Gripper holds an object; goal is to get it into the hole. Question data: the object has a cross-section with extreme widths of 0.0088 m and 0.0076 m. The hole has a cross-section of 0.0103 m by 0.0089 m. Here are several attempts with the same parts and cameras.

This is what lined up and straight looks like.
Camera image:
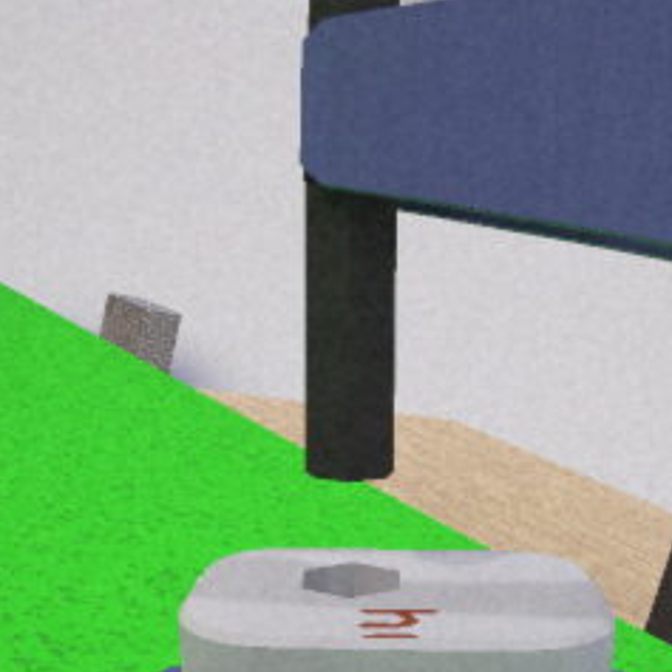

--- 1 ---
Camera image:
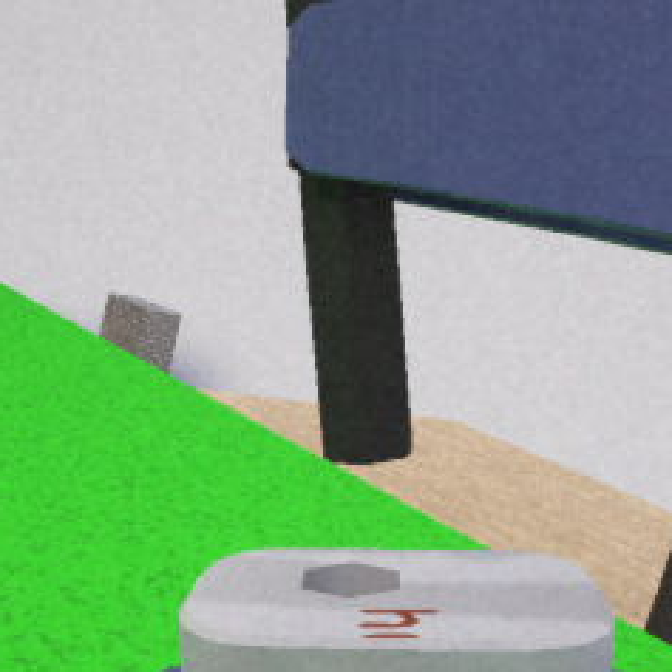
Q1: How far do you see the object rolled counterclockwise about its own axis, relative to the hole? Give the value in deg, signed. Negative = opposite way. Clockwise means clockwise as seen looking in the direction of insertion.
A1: -1

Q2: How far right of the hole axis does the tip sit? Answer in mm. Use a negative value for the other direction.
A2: 1.7
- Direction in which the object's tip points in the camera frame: [0.08, 0.97, 0.22]

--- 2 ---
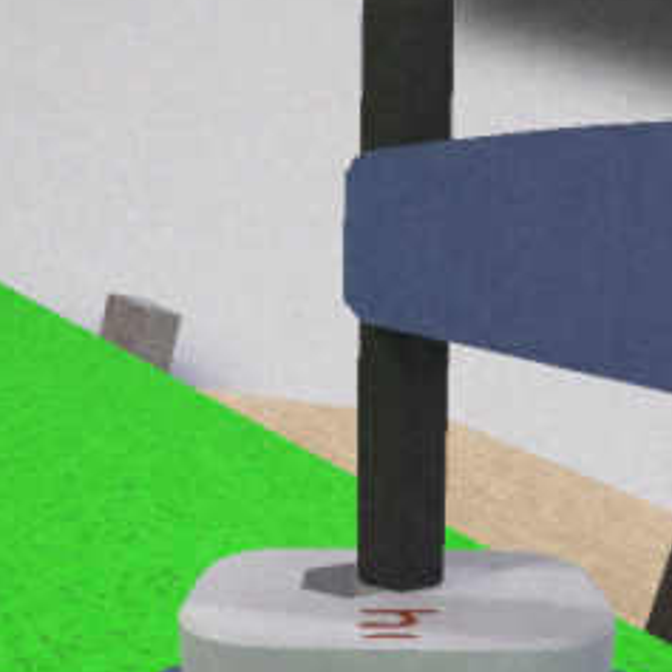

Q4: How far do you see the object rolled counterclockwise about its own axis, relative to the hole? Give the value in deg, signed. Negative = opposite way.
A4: -3

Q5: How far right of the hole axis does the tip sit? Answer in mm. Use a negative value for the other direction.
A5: 4.6
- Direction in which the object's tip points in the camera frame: [-0.01, 0.97, 0.22]

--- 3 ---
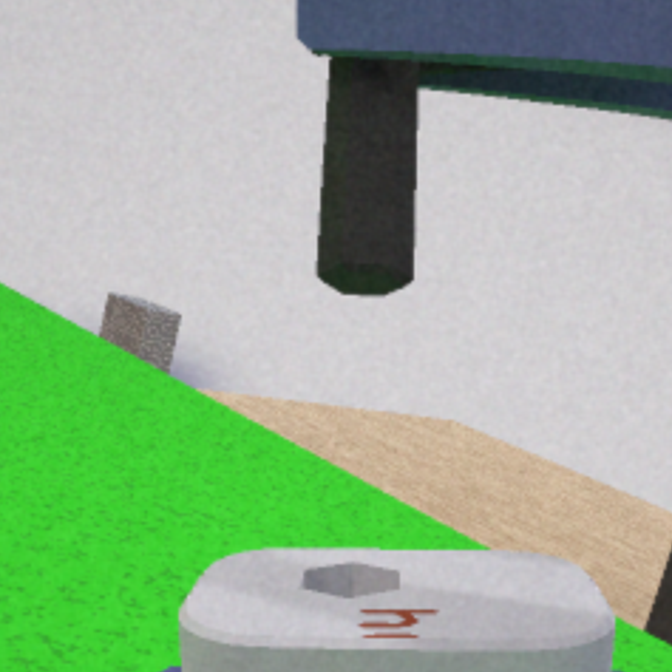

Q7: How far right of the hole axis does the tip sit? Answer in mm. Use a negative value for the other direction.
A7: 1.2
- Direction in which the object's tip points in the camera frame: [-0.03, 0.99, -0.13]

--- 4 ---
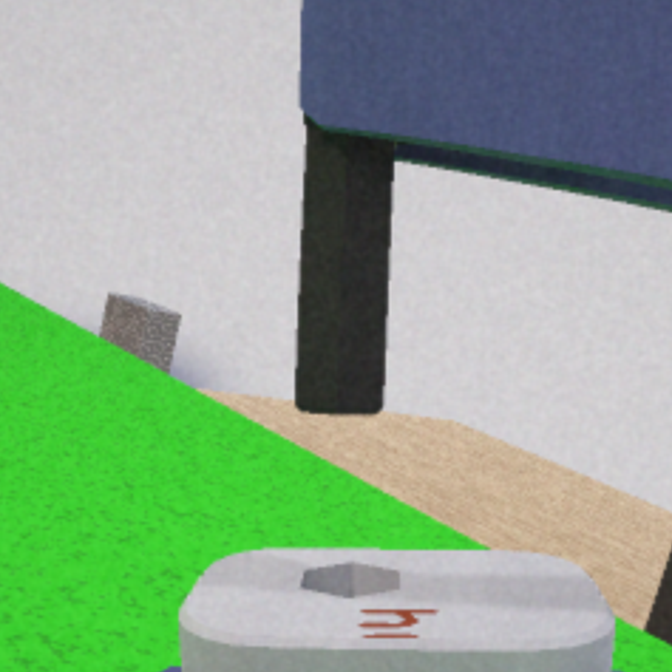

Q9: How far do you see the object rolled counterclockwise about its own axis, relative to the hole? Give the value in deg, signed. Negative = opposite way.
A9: -1

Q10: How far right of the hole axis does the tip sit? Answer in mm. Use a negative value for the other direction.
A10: -1.0
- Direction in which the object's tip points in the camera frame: [-0.04, 0.99, 0.13]

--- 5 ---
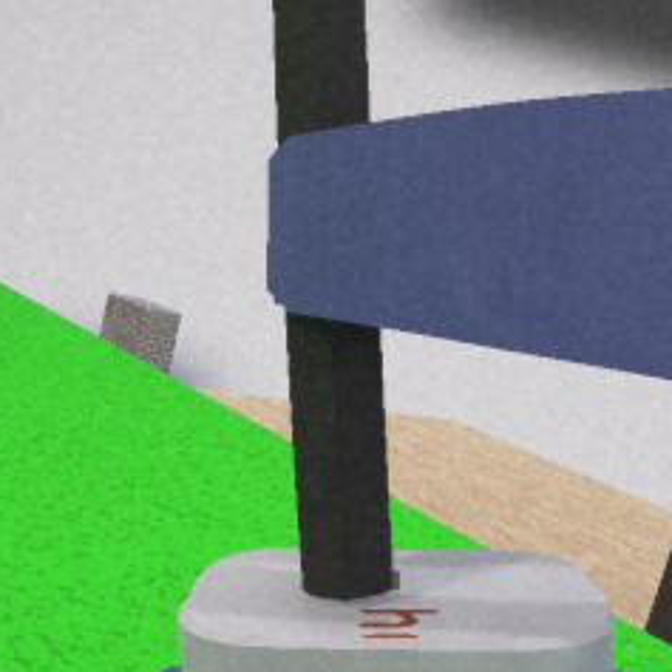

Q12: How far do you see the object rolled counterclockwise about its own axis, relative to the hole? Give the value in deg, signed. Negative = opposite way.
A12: 0

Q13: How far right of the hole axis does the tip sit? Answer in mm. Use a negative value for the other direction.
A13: -0.1
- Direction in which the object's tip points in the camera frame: [0.05, 0.99, 0.15]

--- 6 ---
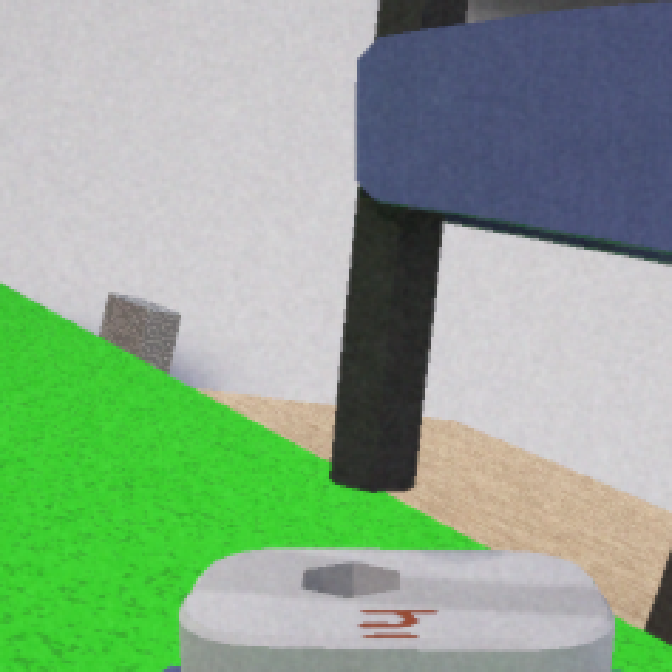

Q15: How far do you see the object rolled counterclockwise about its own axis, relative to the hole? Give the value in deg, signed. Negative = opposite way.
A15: 2

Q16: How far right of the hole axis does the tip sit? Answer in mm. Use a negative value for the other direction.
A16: 1.8
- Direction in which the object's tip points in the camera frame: [-0.11, 0.97, 0.22]

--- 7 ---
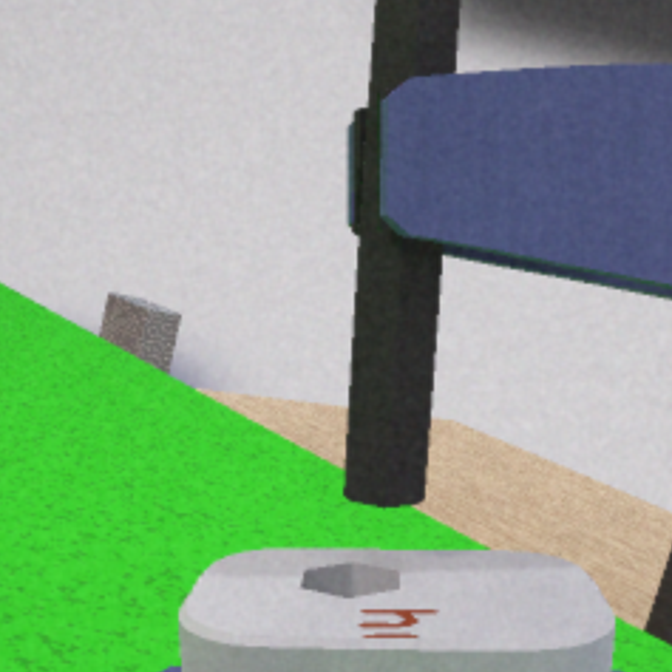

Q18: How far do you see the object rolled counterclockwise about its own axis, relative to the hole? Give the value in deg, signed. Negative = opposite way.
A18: 3

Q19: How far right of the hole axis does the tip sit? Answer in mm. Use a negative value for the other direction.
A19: 3.0
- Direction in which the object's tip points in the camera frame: [-0.07, 0.97, 0.23]
